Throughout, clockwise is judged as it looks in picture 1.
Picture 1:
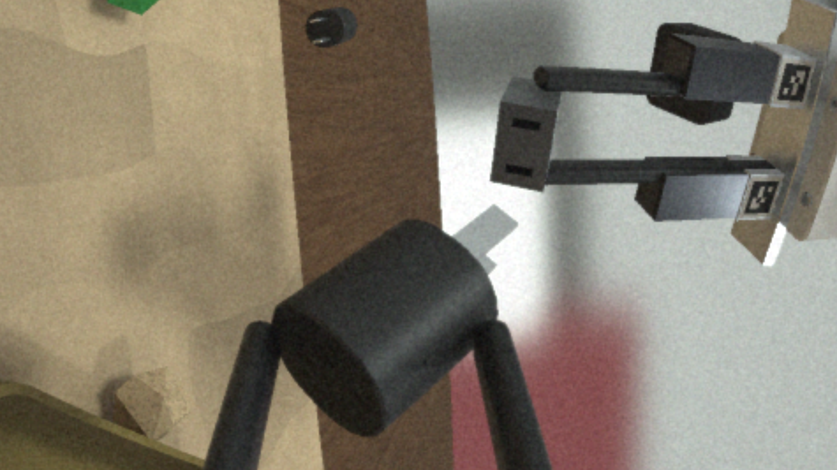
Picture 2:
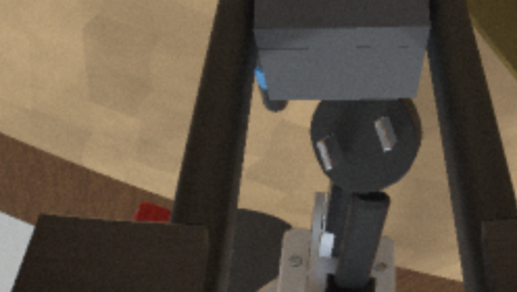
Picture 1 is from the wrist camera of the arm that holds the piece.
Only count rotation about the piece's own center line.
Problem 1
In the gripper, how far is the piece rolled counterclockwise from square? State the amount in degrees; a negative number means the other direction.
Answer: -15
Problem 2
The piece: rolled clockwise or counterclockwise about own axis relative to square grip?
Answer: Clockwise
